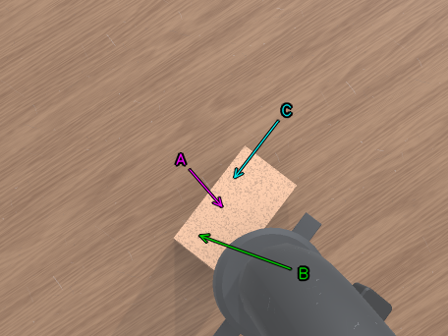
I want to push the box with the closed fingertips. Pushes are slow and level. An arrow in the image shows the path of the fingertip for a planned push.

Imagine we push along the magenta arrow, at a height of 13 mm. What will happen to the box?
It slides along with almost no turn.
